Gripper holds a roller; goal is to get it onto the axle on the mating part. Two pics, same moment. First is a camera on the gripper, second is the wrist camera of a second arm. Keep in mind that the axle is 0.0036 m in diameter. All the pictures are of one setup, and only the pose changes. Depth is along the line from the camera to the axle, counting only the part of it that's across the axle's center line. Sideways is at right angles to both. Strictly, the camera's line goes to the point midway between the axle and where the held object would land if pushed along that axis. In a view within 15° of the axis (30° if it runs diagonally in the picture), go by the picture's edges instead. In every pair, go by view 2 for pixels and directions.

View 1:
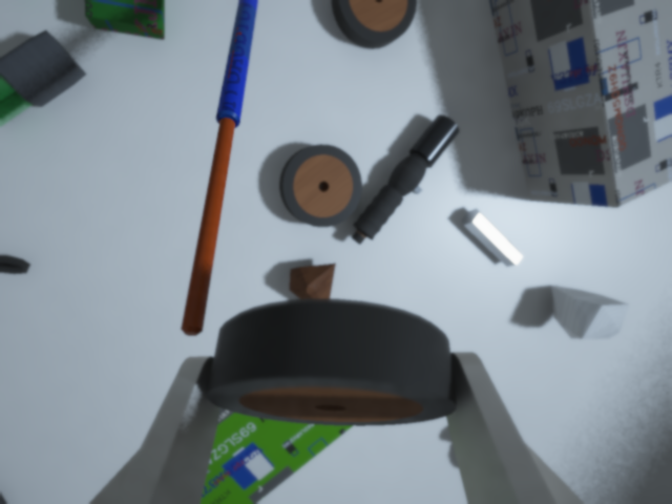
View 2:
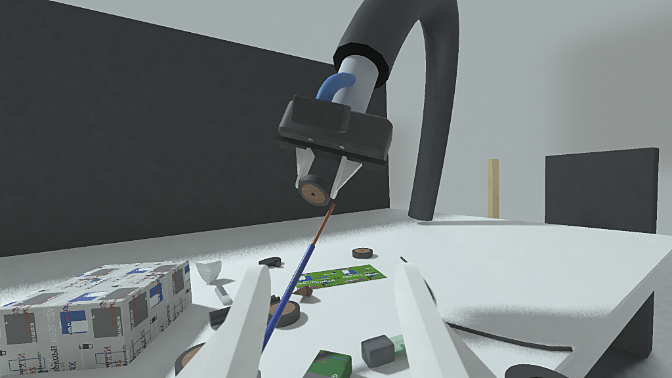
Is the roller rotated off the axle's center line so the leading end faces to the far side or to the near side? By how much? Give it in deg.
far side, 1 degree
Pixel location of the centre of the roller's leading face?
[312, 194]
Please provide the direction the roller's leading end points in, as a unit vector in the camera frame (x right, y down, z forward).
[-0.41, 0.68, -0.61]

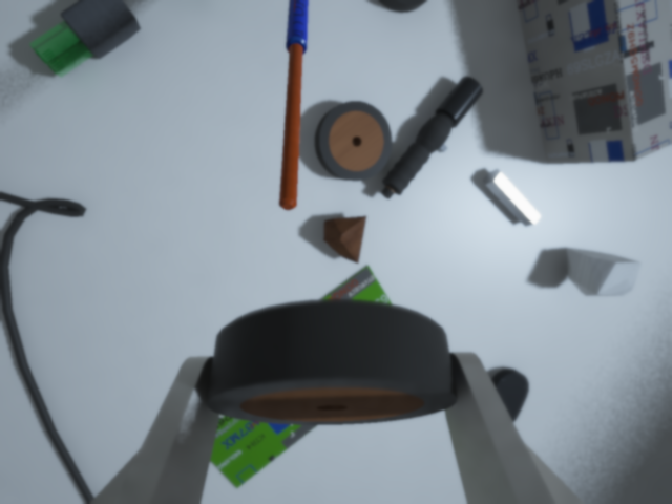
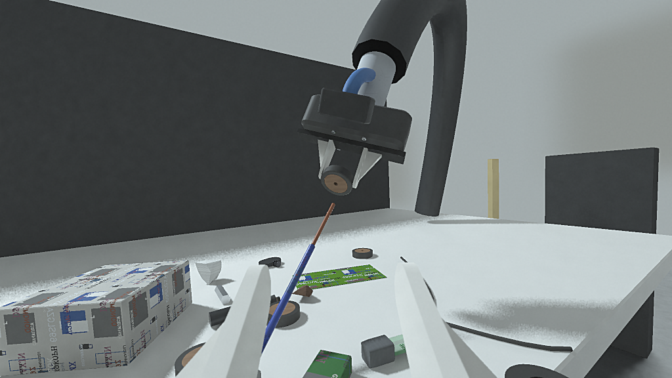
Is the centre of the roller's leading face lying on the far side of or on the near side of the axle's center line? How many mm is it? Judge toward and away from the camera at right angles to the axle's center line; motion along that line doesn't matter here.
far side, 3 mm
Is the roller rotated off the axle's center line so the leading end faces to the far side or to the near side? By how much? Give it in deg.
0 degrees
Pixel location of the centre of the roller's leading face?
[335, 183]
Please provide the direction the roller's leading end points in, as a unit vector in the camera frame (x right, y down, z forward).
[-0.36, 0.69, -0.62]

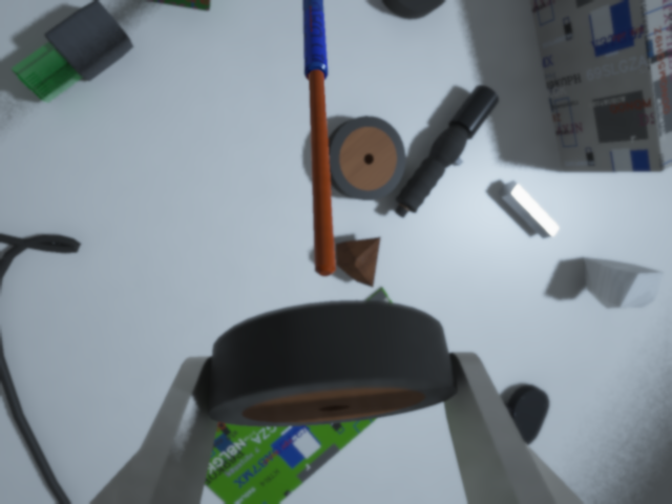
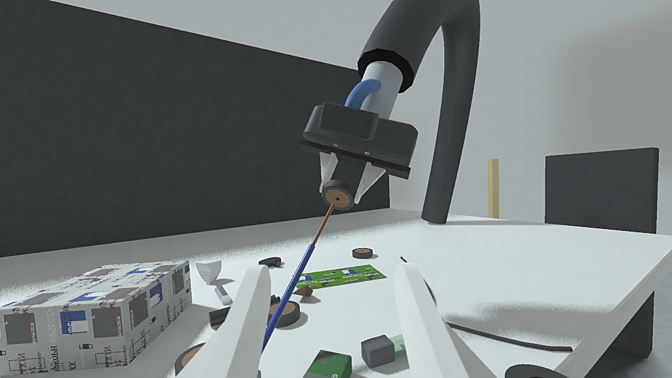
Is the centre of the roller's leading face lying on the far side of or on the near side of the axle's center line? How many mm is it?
far side, 4 mm
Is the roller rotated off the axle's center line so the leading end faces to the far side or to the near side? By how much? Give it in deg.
near side, 1 degree
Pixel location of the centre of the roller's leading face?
[337, 198]
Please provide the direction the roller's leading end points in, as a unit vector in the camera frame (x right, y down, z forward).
[-0.32, 0.70, -0.64]

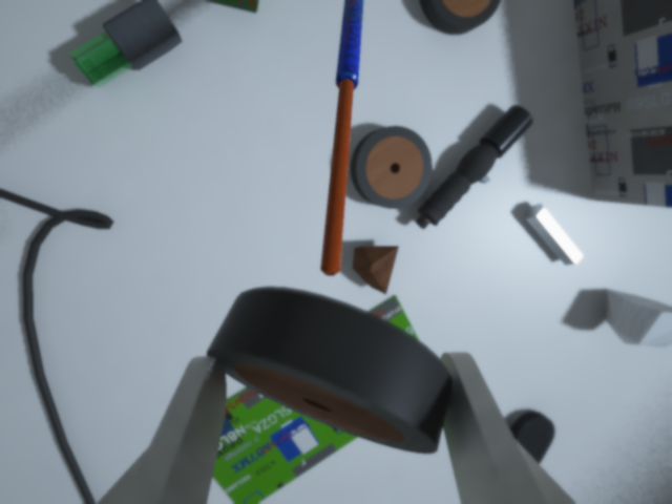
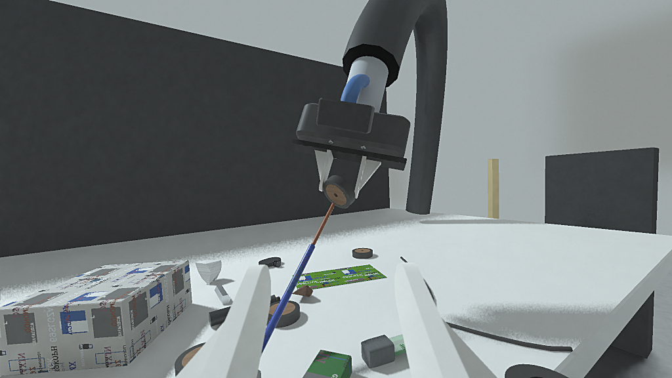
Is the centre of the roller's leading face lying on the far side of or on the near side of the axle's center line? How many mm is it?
far side, 2 mm
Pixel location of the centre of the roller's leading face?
[335, 195]
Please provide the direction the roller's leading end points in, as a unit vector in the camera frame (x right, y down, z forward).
[-0.61, 0.59, -0.53]
